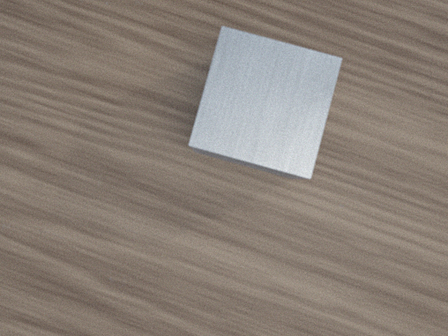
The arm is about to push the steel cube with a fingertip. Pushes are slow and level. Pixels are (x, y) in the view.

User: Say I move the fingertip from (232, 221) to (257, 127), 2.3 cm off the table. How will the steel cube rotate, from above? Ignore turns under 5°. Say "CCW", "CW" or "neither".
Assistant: neither

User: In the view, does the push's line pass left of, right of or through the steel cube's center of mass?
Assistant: Through it

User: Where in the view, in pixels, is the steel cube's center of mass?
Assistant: (260, 110)
